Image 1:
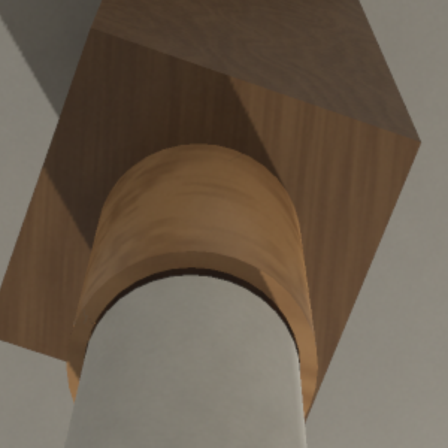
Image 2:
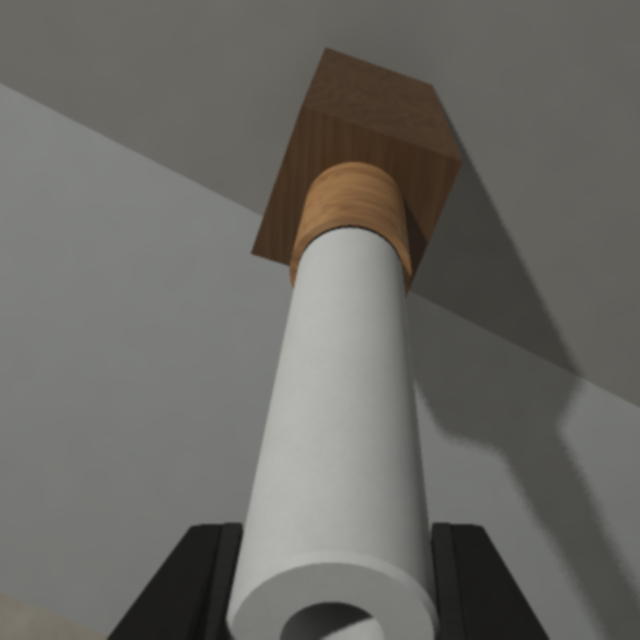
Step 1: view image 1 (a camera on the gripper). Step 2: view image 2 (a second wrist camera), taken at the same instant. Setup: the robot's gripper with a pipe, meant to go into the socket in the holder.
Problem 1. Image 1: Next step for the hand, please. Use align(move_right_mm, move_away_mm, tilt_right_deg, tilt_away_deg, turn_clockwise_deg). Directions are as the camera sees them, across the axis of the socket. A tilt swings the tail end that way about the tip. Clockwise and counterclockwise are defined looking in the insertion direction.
align(0.0, -0.1, 0, 0, 0)

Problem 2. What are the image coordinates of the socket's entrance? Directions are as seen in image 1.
x=192, y=368

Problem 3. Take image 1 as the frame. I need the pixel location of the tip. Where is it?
x=191, y=375

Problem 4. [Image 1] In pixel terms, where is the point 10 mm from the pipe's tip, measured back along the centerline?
x=188, y=427

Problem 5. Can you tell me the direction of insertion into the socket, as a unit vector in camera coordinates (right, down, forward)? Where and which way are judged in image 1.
[0.00, -0.23, 0.97]

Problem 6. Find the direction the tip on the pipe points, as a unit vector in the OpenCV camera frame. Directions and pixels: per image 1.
[0.01, -0.23, 0.97]

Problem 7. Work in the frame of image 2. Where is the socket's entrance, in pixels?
x=350, y=273

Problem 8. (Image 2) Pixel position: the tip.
x=350, y=276

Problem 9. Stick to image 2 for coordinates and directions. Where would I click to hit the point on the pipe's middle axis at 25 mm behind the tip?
x=346, y=349

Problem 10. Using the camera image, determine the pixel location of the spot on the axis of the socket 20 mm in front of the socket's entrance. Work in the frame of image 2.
x=346, y=328

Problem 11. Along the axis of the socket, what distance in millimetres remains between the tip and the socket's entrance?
1 mm

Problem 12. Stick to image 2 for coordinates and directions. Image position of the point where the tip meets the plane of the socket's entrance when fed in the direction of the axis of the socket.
x=350, y=272

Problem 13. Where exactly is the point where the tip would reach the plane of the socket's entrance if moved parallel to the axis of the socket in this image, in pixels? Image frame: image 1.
x=192, y=368
